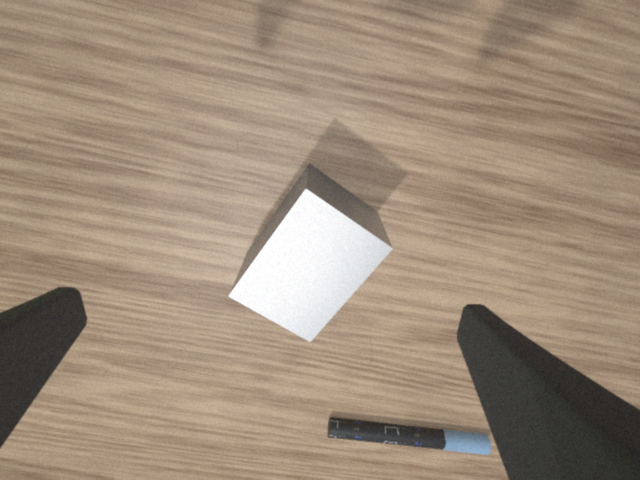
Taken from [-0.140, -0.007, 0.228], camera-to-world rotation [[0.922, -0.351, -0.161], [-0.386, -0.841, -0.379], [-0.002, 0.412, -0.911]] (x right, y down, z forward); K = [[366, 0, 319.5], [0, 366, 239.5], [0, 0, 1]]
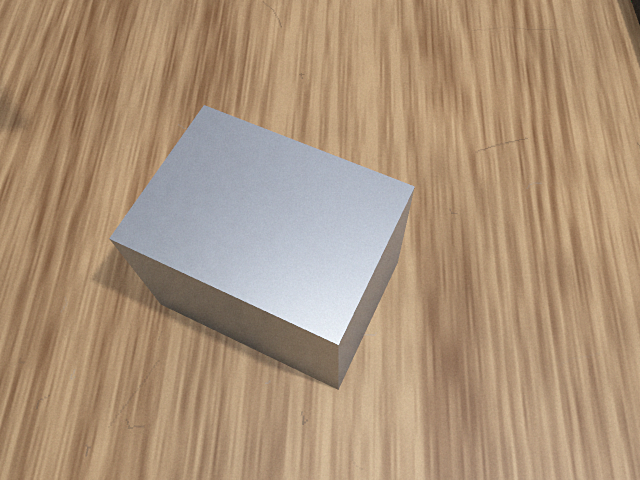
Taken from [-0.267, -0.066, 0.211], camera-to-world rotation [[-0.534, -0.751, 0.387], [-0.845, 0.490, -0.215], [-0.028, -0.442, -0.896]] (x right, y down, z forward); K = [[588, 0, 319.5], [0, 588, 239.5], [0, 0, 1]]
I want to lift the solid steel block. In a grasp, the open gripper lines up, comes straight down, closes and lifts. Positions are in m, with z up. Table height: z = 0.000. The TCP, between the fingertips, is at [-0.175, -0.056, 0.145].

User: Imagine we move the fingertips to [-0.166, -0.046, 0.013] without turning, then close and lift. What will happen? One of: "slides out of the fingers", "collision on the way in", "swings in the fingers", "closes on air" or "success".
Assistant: slides out of the fingers

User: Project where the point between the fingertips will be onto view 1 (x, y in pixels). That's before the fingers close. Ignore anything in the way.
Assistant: [305, 160]

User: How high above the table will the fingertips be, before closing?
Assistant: 0.013 m

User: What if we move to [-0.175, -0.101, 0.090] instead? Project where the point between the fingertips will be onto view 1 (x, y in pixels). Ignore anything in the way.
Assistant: [330, 315]

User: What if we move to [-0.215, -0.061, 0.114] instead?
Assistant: [192, 307]

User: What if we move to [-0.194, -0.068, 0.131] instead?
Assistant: [239, 331]
